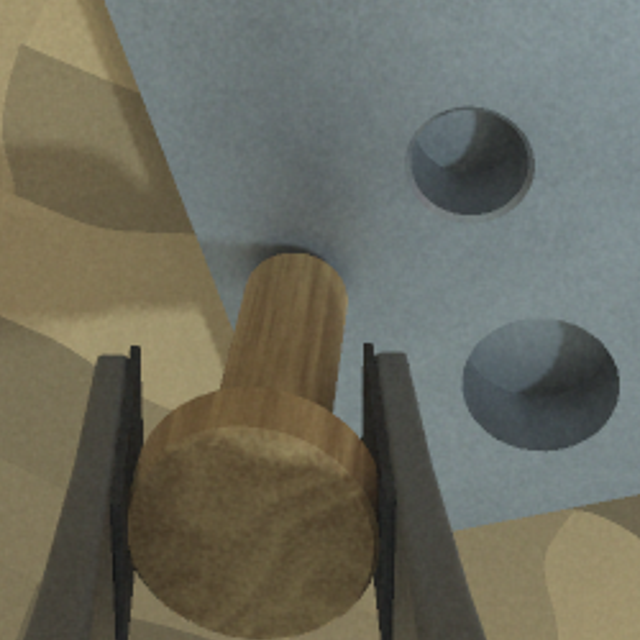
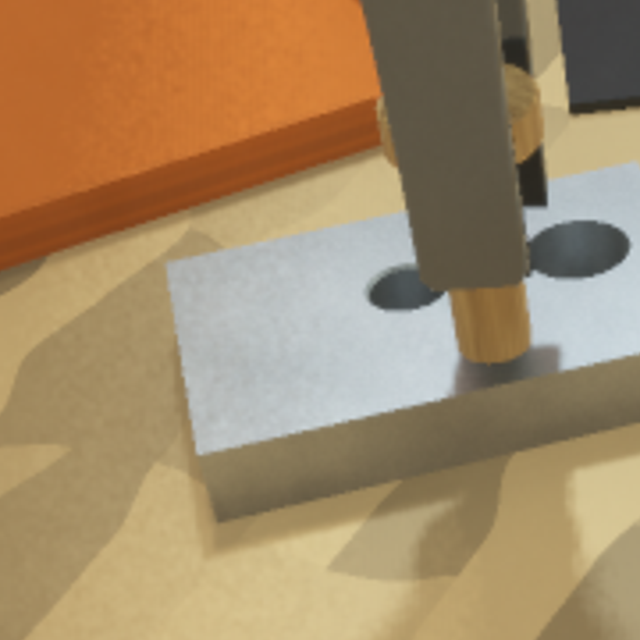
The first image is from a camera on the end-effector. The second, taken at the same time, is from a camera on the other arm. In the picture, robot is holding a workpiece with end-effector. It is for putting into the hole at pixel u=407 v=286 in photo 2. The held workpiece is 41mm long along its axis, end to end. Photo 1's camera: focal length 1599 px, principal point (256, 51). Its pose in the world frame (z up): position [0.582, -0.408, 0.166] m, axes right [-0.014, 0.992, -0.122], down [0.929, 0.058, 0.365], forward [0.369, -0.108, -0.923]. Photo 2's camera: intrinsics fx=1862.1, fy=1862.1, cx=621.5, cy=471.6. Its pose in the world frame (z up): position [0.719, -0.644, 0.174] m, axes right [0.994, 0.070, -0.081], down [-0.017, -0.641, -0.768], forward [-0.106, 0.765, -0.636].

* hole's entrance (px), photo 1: (469, 165)
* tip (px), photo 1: (296, 298)
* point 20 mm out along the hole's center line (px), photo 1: (469, 258)
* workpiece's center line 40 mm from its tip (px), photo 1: (250, 536)
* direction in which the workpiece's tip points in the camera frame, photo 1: [0.12, -0.36, 0.92]
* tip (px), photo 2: (494, 341)
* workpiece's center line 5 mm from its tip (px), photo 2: (490, 313)
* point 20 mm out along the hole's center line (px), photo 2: (386, 176)
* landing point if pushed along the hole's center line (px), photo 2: (496, 350)
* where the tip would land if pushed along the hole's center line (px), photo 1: (297, 290)
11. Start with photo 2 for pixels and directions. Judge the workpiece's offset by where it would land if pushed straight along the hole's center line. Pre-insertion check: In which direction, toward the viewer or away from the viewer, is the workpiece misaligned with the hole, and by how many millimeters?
Toward the viewer, 21.0 mm
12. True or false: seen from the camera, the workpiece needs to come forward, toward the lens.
False
